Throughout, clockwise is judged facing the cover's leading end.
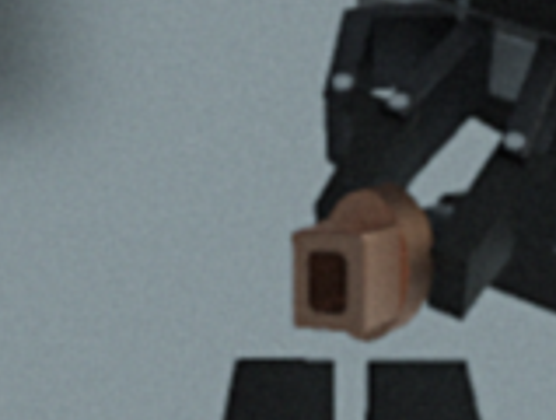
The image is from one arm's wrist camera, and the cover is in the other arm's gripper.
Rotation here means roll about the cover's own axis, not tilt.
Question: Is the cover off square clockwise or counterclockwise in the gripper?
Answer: Counterclockwise
